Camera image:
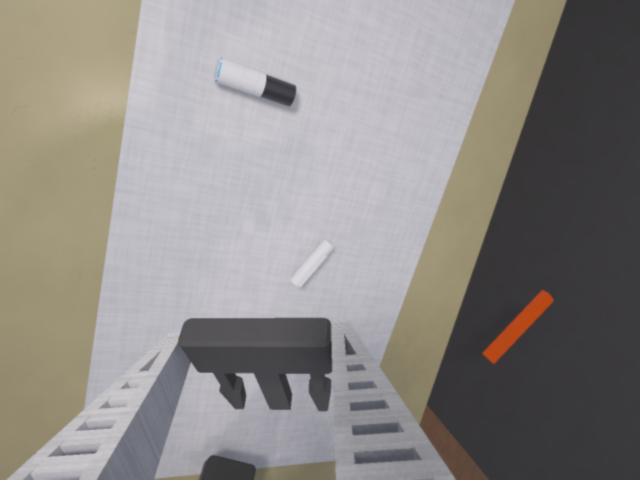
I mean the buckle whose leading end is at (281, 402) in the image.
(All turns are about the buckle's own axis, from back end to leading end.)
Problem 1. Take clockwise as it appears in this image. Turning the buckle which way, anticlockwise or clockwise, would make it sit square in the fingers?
Anticlockwise
